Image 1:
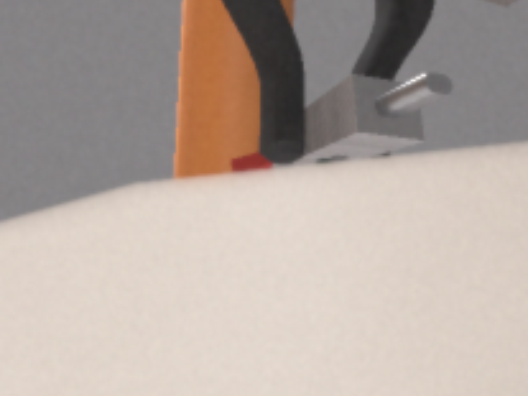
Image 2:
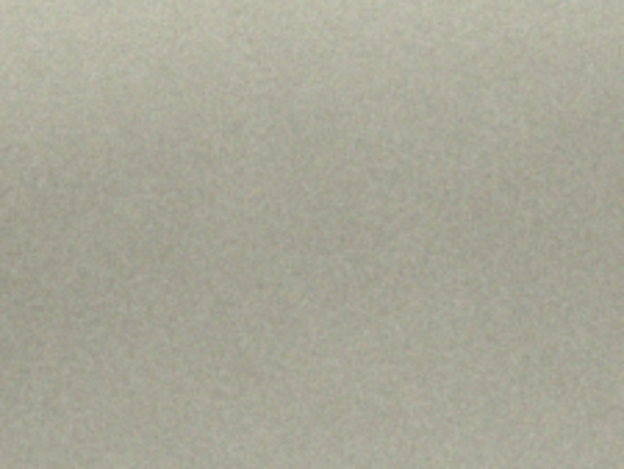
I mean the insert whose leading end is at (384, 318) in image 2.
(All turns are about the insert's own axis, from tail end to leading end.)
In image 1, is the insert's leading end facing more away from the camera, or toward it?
toward
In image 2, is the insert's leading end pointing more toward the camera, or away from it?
away
